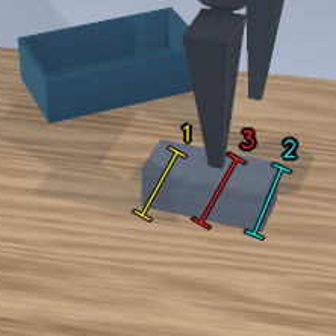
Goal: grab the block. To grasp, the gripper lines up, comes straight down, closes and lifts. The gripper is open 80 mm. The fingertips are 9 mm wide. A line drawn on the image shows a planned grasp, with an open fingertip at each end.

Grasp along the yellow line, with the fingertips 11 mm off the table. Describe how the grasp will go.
It's held firmly, and lifts cleanly.
